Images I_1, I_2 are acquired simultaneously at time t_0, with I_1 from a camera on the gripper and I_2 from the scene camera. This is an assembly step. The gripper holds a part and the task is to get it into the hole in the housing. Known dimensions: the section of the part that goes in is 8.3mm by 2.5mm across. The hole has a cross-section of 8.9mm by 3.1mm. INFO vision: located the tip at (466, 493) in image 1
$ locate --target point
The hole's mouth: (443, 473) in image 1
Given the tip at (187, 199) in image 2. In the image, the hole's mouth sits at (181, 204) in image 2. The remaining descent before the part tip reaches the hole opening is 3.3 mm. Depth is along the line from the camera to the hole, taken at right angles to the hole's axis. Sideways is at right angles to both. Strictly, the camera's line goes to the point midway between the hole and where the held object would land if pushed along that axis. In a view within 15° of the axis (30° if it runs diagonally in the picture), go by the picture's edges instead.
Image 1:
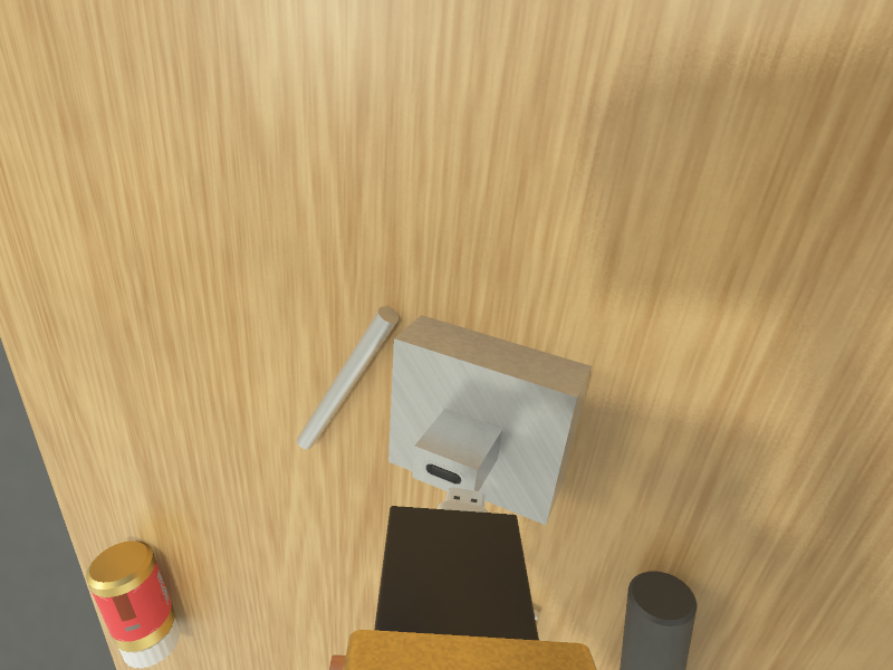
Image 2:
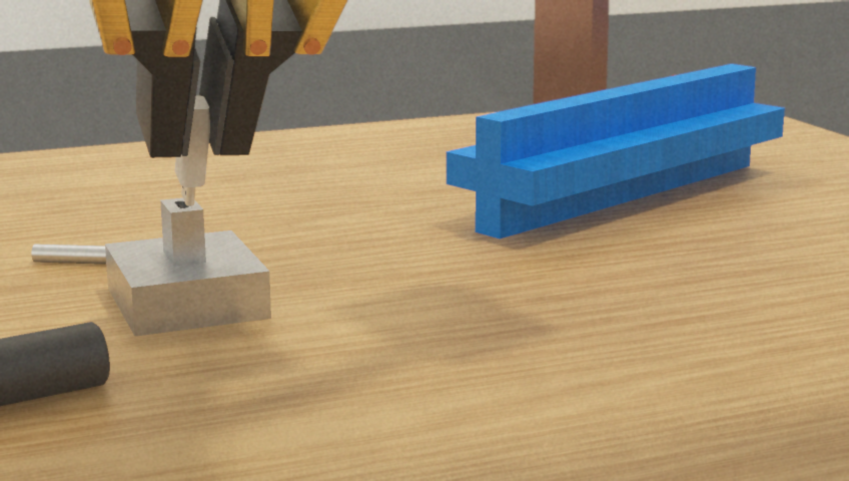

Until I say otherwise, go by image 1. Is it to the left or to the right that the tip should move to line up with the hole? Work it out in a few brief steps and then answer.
Tip at (466, 493), hole at (443, 473)
Gap along the axis ≈ 3.3 mm
Pushed straight in, it lands at (472, 483)
Its miss has a component of 29.5 px to the right
Scale that way ≈ 4.52 px/mm
Offset = 29.5 / 4.52 = 6.5 mm
So: left

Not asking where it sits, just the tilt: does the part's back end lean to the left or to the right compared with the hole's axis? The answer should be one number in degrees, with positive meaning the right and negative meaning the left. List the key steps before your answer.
Tip at (466, 493)
10 mm back along its center line: (461, 526)
If it were straight, that would be at (446, 524)
The difference has a component of 12.8 px to the right
At about 5.03 px/mm, that's 12.8 / 5.03 = 2.5 mm
Its back end leans asin(2.5 / 10) = 14° that way, so its tip points to the left
So: 14

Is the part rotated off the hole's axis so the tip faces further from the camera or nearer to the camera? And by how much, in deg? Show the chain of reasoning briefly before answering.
Tip at (466, 493)
10 mm back along its center line: (461, 526)
If it were straight, that would be at (446, 524)
The difference has a component of 5.1 px nearer to the camera
At about 3.24 px/mm, that's 5.1 / 3.24 = 1.6 mm
Its back end leans asin(1.6 / 10) = 9° that way, so its tip points further from the camera
So: 9 degrees further
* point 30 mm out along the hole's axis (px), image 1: (374, 574)
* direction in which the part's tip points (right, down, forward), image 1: [0.13, -0.43, 0.89]
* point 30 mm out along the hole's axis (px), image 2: (176, 105)
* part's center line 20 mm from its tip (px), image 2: (193, 139)
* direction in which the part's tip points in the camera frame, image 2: [-0.16, 0.85, 0.51]
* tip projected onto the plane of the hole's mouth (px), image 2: (188, 210)

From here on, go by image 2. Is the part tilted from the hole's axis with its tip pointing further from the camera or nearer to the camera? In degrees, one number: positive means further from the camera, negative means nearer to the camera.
16

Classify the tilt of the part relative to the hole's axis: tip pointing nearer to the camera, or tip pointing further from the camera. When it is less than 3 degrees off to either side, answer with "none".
further

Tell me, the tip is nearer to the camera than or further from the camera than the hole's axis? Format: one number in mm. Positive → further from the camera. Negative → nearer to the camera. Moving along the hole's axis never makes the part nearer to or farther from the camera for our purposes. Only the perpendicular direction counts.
-6.8

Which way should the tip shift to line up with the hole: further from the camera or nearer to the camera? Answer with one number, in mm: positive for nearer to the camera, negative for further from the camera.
-6.8
